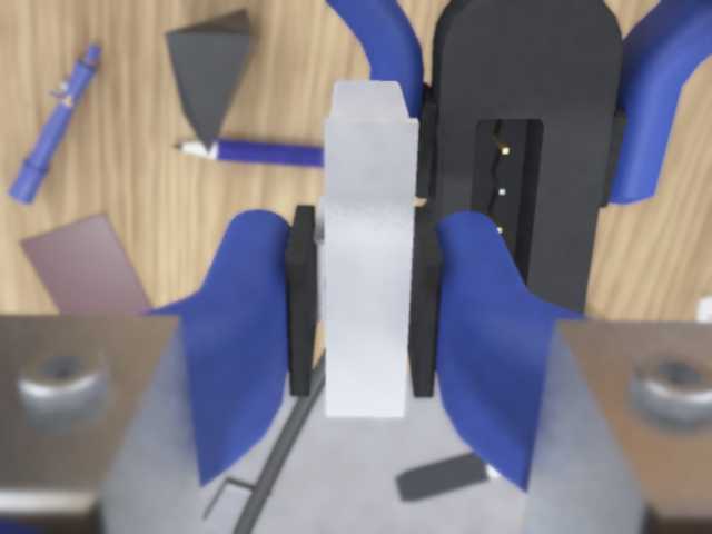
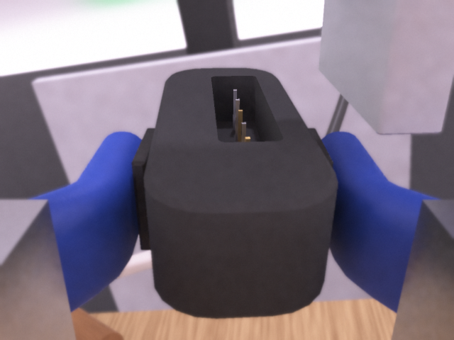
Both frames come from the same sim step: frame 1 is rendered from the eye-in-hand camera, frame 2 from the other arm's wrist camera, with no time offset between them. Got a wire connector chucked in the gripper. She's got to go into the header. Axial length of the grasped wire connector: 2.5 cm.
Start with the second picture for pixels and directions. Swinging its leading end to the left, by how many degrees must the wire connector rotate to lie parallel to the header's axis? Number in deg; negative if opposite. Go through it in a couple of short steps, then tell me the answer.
Leading end at (367, 95)
10 mm back along its center line: (375, 31)
If it were straight, that would be at (377, 31)
The difference has a component of 1.2 px to the left
At about 6.95 px/mm, that's 1.2 / 6.95 = 0.2 mm
Its back end leans asin(0.2 / 10) = 1° that way, so its leading end points to the right
Final answer: 1

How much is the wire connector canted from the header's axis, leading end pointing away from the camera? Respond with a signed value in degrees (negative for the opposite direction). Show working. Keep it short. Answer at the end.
Leading end at (367, 95)
10 mm back along its center line: (375, 31)
If it were straight, that would be at (377, 31)
The difference has a component of 0.1 px further from the camera
At about 1.44 px/mm, that's 0.1 / 1.44 = 0.1 mm
Its back end leans asin(0.1 / 10) = 1° that way, so its leading end points nearer to the camera
Final answer: -1

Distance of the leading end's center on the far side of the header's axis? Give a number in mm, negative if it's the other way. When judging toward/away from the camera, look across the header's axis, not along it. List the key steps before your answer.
The second picture: leading end at (367, 95), header at (240, 102)
The first picture: leading end at (365, 201), header at (500, 234)
Let g be the gap along the axis, d the offset away from the second picture's camera, and s the offset to the right in the second picture
s ≈ 20.6 mm
In the second picture it looks 1.3 mm out along the axis: 0.95 g + 0.32 d - 0.05 s = 1.3
In the first picture it looks -14.9 mm across the axis (right is positive): -0.64 d - 0.77 s = -14.9
Solving: g = 3.0 mm, d = -1.5 mm
Final answer: -1.5

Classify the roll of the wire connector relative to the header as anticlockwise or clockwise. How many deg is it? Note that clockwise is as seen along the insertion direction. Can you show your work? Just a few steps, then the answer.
Across its leading end, its midline runs from (340, 96) to (393, 94)
Matched to the header, that would run from (341, 96) to (393, 94)
So it's rolled about 1° clockwise
Final answer: 1° clockwise

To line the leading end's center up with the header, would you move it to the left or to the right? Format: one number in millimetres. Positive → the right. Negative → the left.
-20.6

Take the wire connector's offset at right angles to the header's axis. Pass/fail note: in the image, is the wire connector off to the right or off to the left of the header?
Off to the right
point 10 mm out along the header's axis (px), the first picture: (513, 263)
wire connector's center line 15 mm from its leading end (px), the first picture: (366, 245)
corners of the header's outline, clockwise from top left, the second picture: (210, 76), (255, 75), (284, 141), (218, 142)
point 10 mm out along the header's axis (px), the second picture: (241, 43)
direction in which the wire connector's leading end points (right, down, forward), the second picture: [0.01, 0.90, 0.45]
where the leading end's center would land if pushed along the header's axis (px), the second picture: (364, 112)
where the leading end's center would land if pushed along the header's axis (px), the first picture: (365, 194)
